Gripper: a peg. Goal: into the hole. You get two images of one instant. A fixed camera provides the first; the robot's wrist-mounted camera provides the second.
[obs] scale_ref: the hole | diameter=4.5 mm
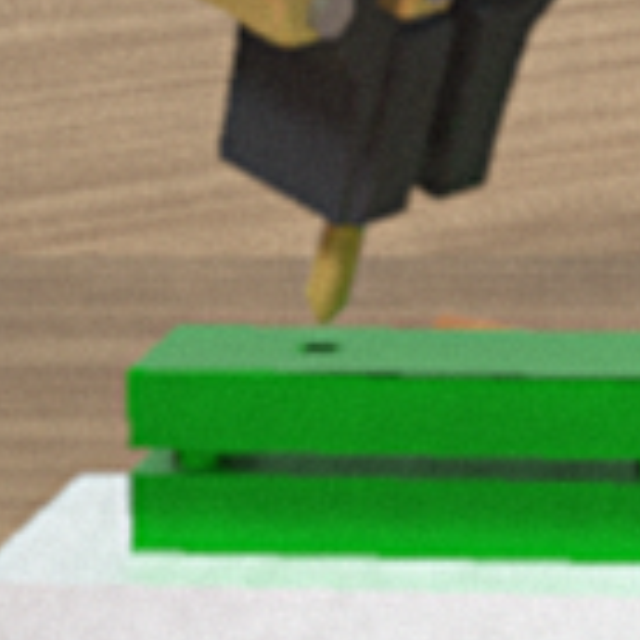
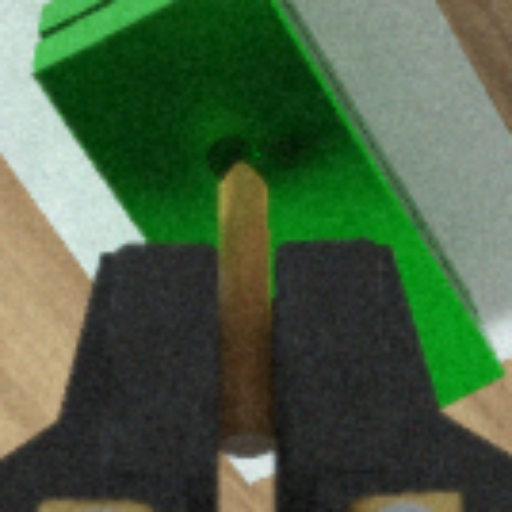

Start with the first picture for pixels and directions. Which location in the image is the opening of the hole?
x=318, y=347
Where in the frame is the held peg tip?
x=321, y=320
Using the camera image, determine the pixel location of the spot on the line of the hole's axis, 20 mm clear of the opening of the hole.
x=314, y=132
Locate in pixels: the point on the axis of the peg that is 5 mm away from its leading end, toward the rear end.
x=333, y=272
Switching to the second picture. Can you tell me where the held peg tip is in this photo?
x=242, y=168
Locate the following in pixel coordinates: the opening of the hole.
x=231, y=157
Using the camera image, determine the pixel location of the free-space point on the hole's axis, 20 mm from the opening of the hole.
x=252, y=278
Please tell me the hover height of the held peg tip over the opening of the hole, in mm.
2.5
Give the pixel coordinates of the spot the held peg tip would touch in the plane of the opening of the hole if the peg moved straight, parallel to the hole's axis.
x=239, y=155
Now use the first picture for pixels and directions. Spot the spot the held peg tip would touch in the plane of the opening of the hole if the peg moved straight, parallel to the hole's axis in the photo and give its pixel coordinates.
x=322, y=346
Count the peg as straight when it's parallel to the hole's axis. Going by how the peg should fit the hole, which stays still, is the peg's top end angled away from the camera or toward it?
The top end is angled 16 degrees toward the camera.
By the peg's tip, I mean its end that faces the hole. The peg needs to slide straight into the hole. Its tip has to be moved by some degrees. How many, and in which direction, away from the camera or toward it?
16 degrees, toward the camera.
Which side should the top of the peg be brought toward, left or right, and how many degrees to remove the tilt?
Left, 13°
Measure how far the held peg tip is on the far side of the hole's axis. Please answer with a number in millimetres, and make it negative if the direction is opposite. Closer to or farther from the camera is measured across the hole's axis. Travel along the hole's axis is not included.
0.7
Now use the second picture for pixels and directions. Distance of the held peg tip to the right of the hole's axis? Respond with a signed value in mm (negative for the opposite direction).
0.8
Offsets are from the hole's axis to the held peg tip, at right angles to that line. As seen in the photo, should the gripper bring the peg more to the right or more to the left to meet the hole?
It should bring it more to the left.
